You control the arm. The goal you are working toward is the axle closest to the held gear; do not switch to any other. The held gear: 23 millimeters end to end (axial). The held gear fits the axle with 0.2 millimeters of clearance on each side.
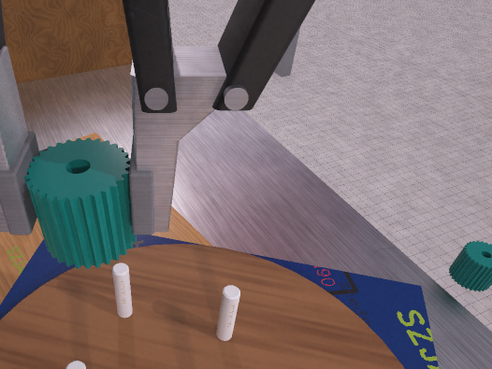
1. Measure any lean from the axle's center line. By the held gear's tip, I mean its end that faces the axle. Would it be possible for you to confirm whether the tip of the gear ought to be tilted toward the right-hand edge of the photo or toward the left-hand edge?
It ought to be tilted toward the left-hand edge.

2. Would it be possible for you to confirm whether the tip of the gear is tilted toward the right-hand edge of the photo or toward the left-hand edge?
It is tilted toward the right-hand edge.

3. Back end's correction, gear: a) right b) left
a

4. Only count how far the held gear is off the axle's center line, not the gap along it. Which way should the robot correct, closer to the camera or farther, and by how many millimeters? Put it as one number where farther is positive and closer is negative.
+5.0 mm

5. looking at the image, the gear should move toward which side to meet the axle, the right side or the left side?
the right side
